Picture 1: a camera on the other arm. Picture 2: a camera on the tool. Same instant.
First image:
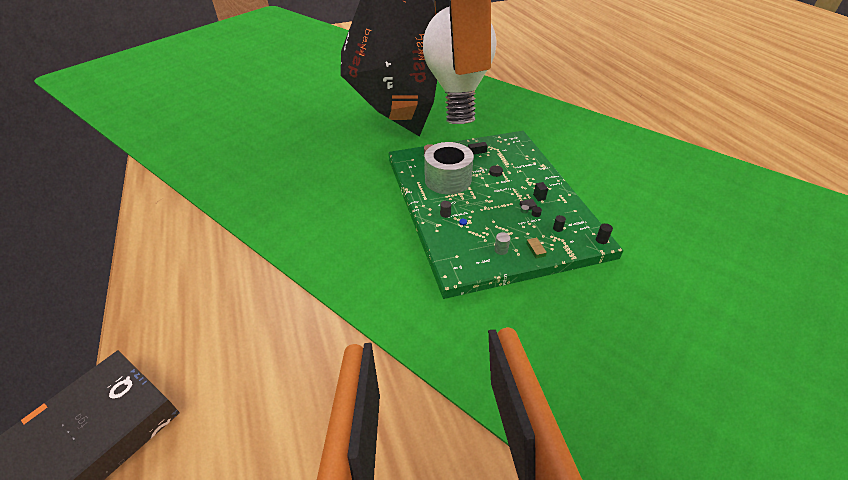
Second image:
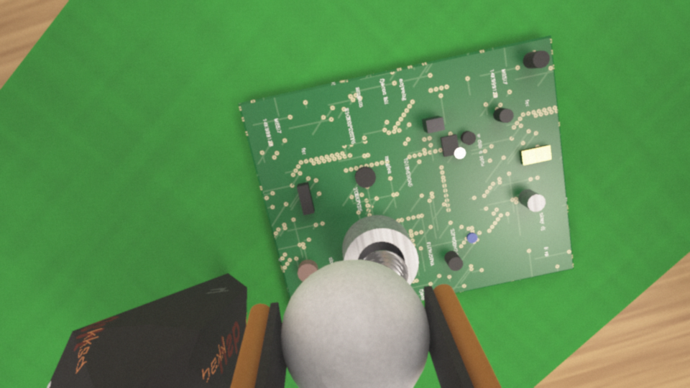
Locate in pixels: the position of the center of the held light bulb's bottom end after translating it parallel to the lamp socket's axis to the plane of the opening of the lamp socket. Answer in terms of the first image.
(458, 153)

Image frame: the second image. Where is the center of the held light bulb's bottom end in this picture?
(384, 272)

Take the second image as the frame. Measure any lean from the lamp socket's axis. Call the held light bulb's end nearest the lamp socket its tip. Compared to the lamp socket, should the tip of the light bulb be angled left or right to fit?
Left.

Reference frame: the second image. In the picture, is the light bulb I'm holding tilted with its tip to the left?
No

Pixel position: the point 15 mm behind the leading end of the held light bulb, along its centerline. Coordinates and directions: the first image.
(460, 87)

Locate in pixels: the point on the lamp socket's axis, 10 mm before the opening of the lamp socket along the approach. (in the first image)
(449, 137)

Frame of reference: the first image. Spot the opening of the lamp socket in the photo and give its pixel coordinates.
(449, 155)

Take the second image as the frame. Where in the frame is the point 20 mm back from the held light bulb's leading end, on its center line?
(368, 306)

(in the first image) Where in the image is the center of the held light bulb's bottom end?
(460, 121)

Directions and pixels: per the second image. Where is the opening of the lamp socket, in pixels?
(381, 264)

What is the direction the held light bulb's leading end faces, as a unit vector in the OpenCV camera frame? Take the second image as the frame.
[0.28, -0.26, 0.92]

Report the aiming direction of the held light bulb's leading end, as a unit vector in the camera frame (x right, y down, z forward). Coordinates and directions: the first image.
[0.06, 0.89, 0.45]

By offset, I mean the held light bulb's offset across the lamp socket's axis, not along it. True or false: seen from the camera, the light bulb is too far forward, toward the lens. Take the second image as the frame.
True

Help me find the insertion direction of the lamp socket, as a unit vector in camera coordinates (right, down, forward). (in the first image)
[0.01, 0.71, 0.70]

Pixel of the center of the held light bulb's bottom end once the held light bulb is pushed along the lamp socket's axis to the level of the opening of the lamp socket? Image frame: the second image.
(378, 249)

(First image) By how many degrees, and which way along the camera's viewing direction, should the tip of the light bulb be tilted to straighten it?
18° away from the camera

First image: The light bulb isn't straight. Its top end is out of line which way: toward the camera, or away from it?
away

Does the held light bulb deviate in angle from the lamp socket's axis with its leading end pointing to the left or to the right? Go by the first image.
Right

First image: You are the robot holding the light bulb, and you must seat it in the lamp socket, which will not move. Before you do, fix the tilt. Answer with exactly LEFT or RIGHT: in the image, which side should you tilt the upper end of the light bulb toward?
RIGHT
